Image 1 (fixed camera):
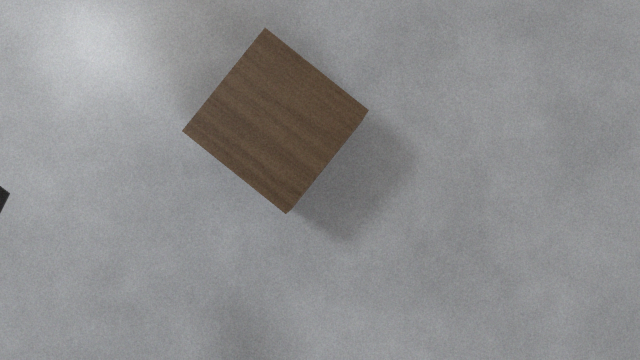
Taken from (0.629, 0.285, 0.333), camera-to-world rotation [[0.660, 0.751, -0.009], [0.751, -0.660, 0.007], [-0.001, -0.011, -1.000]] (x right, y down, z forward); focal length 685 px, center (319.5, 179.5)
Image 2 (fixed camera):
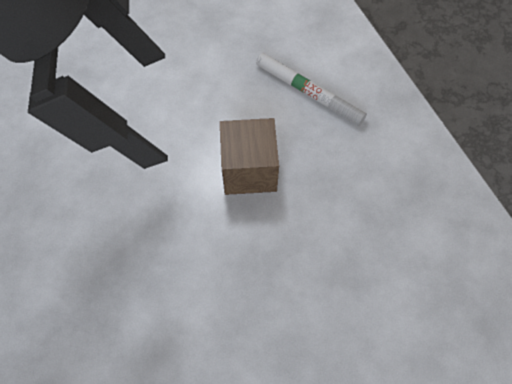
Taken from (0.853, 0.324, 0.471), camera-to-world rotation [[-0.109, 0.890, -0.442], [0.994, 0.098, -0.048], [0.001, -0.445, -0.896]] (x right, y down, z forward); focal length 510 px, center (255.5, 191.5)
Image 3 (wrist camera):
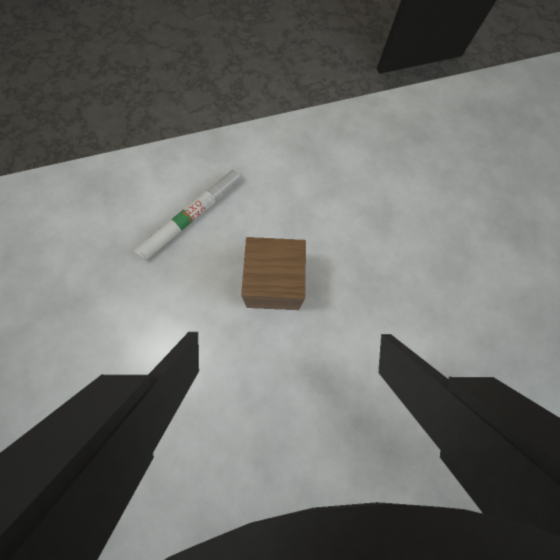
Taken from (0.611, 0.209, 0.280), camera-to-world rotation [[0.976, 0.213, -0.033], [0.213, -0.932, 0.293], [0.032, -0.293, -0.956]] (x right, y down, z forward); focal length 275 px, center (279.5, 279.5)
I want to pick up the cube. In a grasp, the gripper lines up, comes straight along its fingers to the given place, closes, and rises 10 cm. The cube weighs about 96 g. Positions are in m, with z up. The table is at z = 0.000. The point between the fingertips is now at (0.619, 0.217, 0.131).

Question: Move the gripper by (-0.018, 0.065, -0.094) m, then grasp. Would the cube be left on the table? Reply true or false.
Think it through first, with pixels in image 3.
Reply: Open fingertips: (226, 280) and (329, 282)
Their height above the table: 0.037 m
Way in: clear.
The fingers overlap it by 0.024 m from their tips.
Width at the pads: 0.054 m
Once gripped, the pads press on it head-on.
Weight: about 96 g
Center of mass: (274, 276)
The pads can hold that.
Answer: false

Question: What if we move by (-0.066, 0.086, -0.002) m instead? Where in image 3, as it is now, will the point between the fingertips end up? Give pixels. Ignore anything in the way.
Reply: (214, 191)

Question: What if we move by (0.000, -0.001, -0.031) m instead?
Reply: (286, 355)
